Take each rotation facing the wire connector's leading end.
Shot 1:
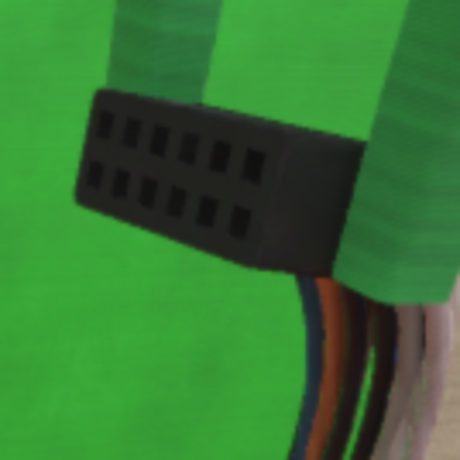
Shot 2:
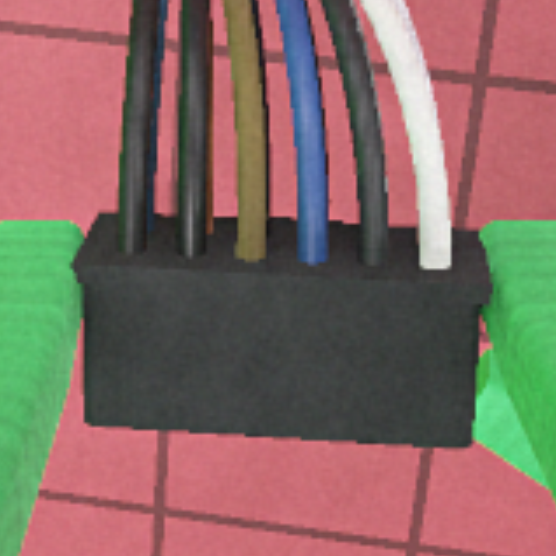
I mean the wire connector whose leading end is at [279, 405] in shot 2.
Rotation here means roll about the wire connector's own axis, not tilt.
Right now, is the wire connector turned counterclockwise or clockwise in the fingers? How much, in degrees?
Counterclockwise, 6°
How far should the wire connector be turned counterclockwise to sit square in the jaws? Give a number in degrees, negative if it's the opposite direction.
-6
